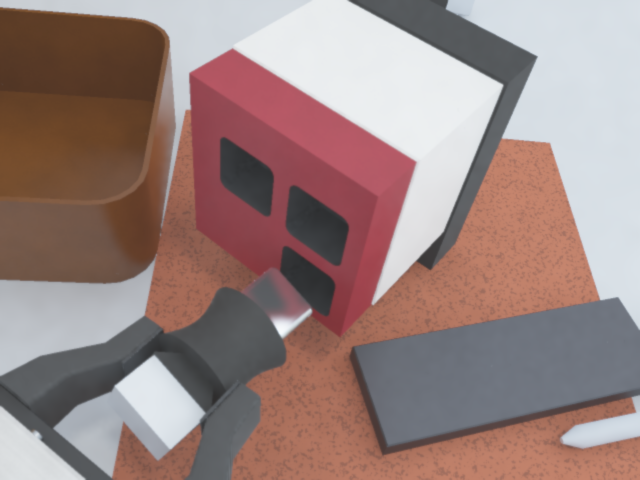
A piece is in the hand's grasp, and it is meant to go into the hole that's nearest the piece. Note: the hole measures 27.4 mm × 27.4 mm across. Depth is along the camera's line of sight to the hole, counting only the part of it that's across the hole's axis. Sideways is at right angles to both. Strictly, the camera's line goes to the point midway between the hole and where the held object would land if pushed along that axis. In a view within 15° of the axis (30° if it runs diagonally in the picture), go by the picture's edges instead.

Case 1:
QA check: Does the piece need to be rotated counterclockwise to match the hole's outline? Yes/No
Yes
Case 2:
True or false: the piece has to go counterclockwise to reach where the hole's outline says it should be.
True.
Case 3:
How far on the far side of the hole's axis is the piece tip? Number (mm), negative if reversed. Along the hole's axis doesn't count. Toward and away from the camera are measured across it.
3.4
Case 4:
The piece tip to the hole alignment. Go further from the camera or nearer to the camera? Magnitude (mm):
3.4 mm nearer
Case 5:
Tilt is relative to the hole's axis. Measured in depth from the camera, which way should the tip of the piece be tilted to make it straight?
Toward the camera
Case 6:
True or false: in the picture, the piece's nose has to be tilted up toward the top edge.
True
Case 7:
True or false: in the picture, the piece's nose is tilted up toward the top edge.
False
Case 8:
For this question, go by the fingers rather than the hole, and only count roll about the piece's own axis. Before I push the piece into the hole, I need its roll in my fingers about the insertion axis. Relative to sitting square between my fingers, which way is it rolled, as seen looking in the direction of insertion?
Clockwise
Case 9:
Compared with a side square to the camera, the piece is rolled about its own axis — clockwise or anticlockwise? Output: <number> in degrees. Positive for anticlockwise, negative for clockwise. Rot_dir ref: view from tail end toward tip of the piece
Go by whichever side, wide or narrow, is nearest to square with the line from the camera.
3
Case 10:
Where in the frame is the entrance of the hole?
(306, 281)
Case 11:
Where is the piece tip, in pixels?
(283, 298)
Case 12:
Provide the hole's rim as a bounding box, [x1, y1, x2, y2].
[278, 242, 337, 319]
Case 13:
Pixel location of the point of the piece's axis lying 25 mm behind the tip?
(240, 335)
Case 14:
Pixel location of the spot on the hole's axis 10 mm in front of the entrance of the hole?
(290, 296)
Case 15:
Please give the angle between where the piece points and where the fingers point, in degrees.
3
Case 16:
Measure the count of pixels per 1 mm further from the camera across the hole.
1.2
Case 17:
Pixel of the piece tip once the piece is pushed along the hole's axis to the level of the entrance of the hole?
(301, 282)
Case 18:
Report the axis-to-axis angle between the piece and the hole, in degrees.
3
